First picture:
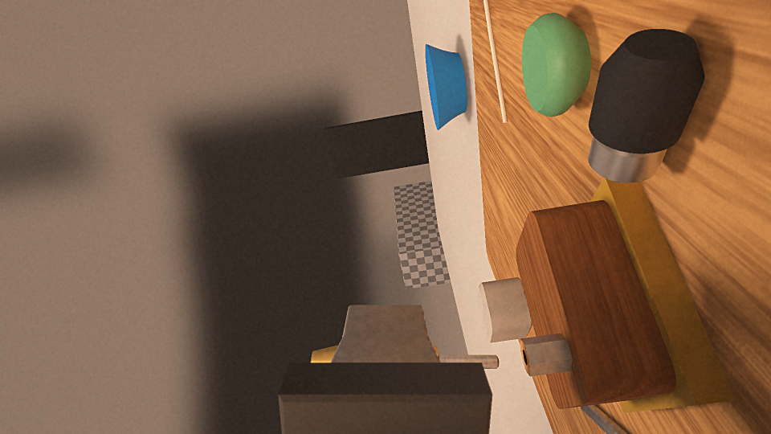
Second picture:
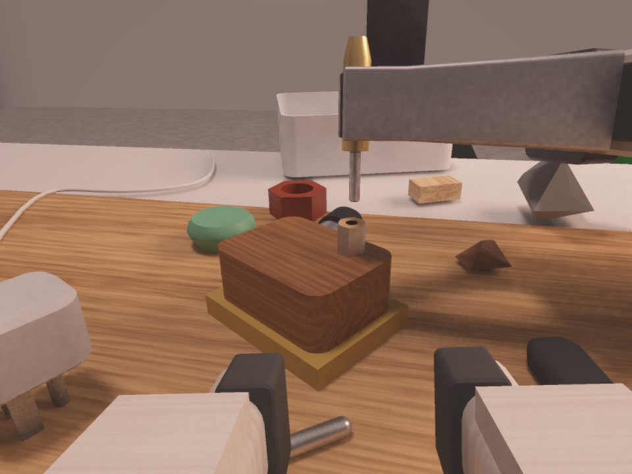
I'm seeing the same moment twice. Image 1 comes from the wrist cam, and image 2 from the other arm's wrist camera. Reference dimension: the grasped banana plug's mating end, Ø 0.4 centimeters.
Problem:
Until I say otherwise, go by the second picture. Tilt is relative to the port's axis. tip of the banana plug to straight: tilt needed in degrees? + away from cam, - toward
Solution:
+10°
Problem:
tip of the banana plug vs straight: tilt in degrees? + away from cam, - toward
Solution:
-10°
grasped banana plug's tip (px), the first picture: (497,361)
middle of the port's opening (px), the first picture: (525,357)
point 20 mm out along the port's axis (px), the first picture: (457,366)
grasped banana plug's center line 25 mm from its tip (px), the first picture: (413,361)
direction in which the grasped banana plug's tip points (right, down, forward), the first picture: [1.00, 0.00, 0.00]
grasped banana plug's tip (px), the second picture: (354,201)
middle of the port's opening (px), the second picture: (351,222)
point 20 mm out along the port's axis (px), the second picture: (352,169)
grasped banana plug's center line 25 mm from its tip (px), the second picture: (355,130)
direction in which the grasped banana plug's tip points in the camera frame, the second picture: [0.00, 0.97, 0.26]
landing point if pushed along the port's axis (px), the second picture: (353,222)
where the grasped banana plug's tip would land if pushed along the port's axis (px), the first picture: (525,358)
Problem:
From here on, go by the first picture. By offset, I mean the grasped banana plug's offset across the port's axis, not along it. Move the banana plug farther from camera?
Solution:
Yes
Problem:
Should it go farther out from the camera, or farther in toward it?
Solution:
Farther out from the camera, 1 mm.
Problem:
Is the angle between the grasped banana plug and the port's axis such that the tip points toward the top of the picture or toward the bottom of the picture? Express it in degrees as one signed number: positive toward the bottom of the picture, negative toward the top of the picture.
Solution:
7
